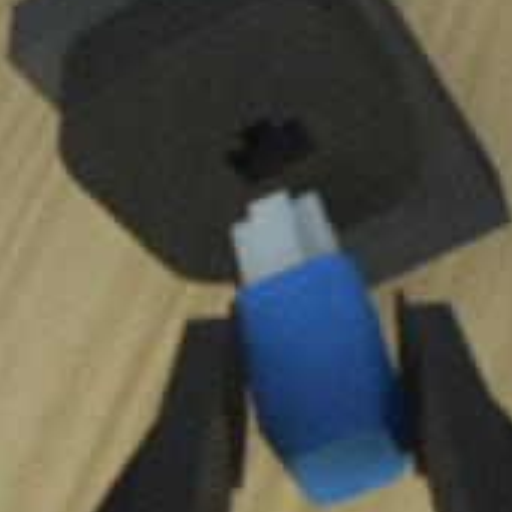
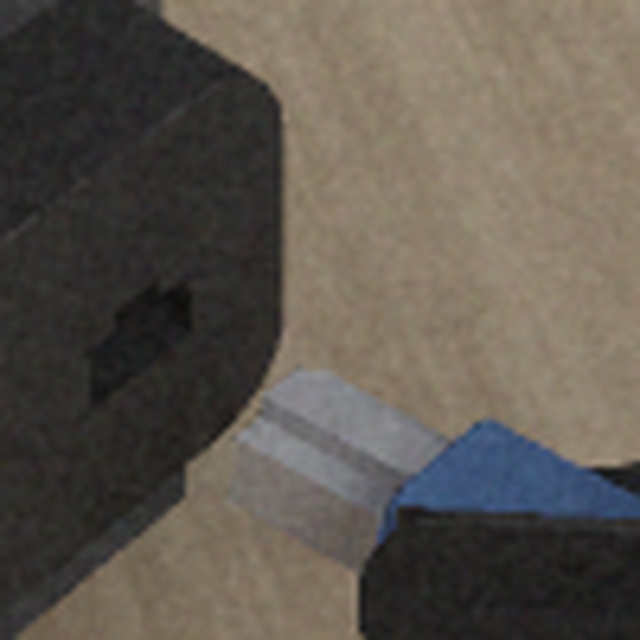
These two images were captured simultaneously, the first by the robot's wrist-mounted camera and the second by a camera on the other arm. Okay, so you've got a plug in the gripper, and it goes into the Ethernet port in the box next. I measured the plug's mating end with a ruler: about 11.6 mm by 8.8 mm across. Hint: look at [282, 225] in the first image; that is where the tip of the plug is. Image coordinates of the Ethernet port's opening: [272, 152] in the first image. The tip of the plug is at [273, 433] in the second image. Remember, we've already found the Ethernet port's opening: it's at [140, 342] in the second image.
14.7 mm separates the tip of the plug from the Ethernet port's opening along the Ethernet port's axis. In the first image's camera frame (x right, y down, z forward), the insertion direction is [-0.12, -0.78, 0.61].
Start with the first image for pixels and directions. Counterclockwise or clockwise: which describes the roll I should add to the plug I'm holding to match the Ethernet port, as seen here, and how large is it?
Counterclockwise, 10°.
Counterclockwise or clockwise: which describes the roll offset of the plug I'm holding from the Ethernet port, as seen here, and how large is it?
Clockwise, 10°.
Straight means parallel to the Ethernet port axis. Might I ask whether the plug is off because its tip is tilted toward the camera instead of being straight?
No
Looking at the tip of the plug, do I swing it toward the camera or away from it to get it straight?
Toward
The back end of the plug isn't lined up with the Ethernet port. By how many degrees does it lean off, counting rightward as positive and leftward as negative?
+5°
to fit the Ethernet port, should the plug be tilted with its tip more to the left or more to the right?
right
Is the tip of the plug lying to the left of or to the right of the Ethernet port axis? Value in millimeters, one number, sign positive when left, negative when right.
0
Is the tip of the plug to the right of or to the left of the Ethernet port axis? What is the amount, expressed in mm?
0 mm
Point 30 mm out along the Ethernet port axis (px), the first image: [294, 311]
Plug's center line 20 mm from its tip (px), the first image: [311, 333]
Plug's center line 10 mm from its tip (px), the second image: [374, 489]
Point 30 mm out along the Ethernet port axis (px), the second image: [419, 530]
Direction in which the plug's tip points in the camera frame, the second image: [-0.82, -0.46, 0.35]
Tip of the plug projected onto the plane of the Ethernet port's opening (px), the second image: [140, 343]
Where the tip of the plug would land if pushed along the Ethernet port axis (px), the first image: [272, 153]
